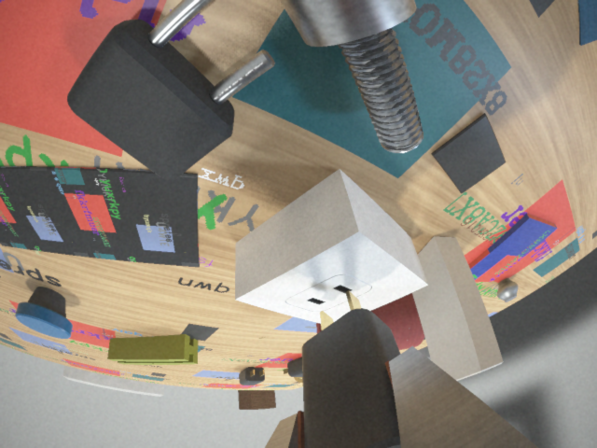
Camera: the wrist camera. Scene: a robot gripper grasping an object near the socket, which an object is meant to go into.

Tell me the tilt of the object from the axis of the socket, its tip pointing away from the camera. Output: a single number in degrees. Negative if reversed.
31

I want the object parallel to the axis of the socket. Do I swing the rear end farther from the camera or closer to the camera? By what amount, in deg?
Farther, 31°

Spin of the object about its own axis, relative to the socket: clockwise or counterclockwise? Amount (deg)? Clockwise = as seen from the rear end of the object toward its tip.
0°

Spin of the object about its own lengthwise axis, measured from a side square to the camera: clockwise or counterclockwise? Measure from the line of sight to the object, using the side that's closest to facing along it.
Counterclockwise

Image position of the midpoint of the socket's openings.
(329, 295)

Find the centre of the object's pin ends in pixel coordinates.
(339, 305)

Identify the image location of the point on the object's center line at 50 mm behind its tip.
(363, 424)

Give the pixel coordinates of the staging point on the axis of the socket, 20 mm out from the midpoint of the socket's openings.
(337, 346)

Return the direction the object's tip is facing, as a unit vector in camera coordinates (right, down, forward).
[0.00, -0.38, 0.93]

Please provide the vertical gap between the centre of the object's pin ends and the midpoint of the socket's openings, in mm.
4 mm

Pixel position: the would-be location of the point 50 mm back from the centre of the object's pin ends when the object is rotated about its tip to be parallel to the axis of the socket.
(361, 440)

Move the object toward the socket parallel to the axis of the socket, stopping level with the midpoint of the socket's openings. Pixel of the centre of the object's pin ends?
(337, 295)

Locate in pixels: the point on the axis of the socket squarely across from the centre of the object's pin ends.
(330, 305)
